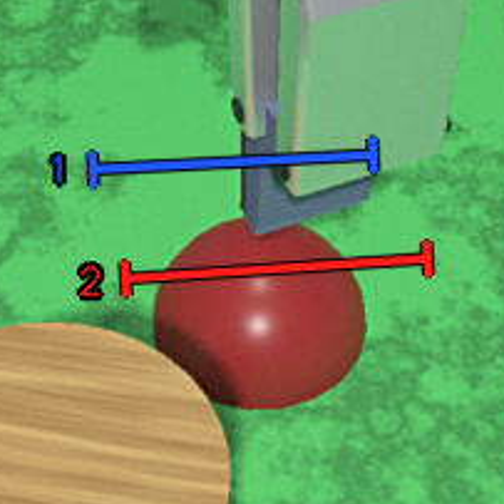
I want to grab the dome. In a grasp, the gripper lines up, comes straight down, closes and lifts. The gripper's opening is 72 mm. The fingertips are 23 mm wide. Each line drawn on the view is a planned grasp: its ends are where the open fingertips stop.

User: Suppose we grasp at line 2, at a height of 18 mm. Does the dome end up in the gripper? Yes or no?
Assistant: No
